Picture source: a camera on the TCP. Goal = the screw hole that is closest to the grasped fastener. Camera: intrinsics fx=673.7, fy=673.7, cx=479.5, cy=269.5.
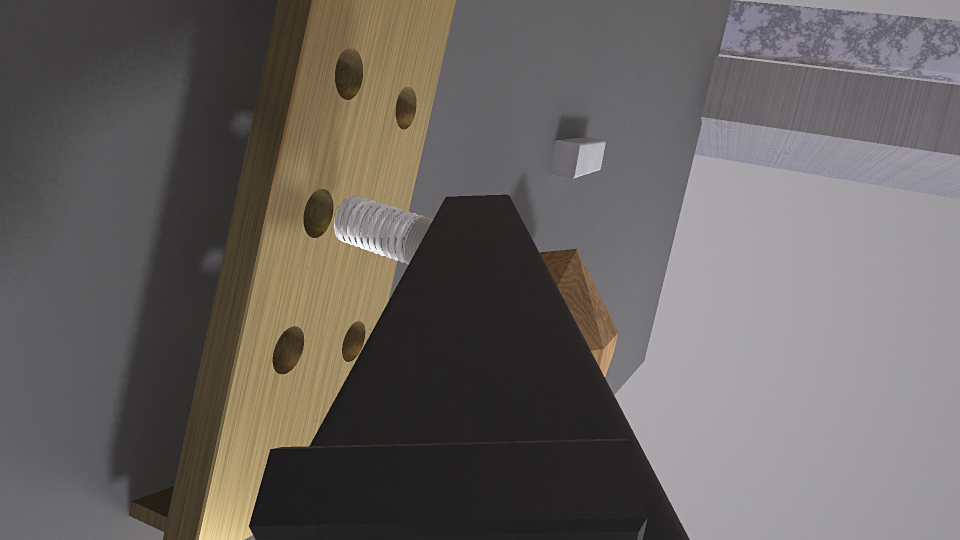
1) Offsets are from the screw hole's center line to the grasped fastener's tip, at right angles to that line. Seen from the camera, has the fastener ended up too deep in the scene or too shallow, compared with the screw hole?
Too deep

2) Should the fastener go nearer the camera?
Yes

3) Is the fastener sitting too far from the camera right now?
Yes

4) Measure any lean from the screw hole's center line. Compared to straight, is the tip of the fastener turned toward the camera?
No

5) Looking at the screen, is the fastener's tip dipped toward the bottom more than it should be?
No
